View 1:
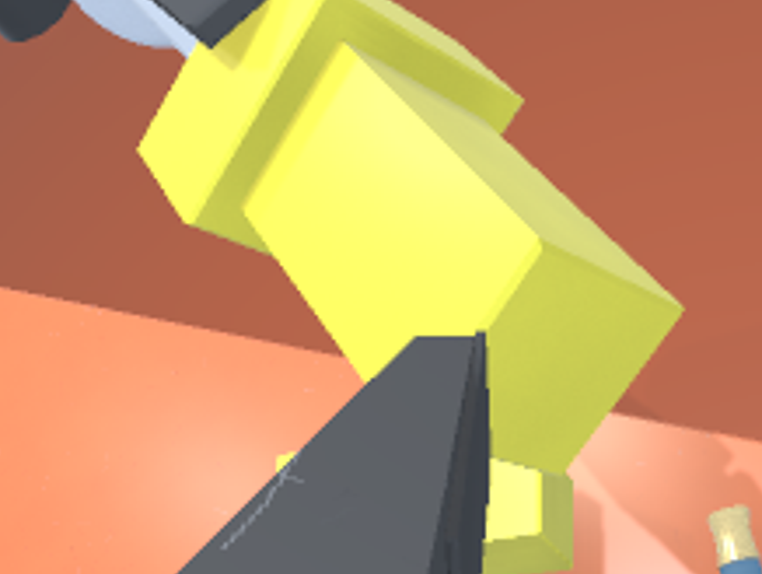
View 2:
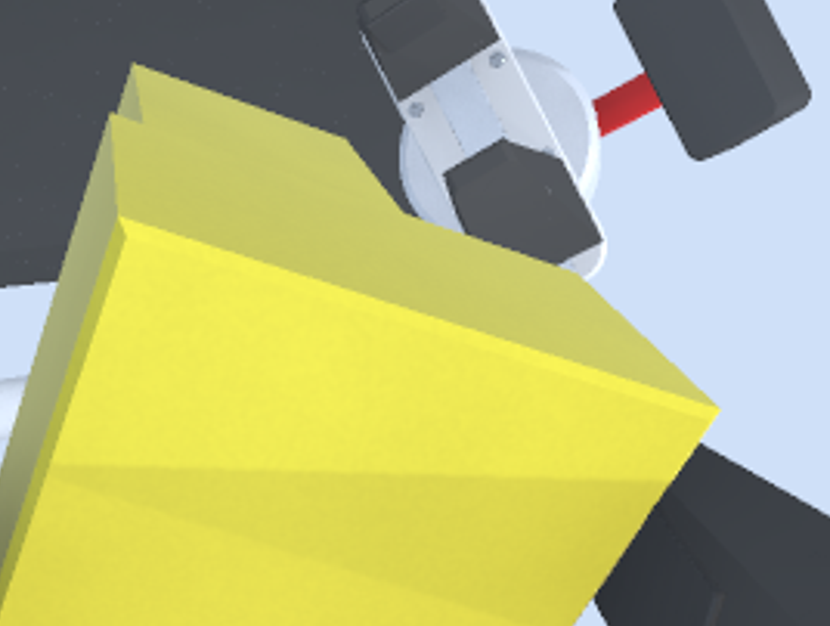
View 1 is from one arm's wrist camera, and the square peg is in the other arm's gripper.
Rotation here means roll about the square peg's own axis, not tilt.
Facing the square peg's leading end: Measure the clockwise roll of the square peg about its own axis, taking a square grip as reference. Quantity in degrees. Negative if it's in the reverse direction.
-19.5
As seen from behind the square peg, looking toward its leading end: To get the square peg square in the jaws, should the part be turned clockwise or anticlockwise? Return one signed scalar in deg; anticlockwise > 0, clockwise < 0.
19.5
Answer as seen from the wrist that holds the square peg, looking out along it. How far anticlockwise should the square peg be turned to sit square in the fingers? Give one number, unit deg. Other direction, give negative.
19.5
